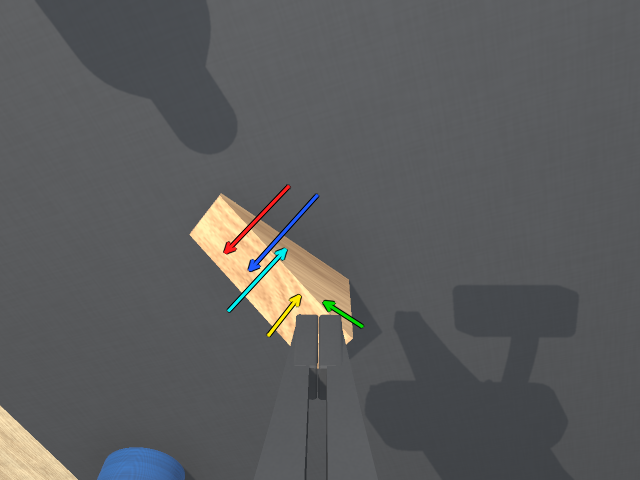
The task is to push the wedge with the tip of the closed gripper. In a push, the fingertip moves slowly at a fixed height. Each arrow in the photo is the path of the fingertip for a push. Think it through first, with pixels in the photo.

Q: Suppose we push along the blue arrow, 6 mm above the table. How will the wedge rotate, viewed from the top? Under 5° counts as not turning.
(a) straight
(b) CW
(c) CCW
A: Center of mass: (288, 285)
Path: (316, 195) to (250, 269)
Looking along the push, its line passes 19 mm right of the center of mass.
Pushing on the right turns it counterclockwise.
Answer: c
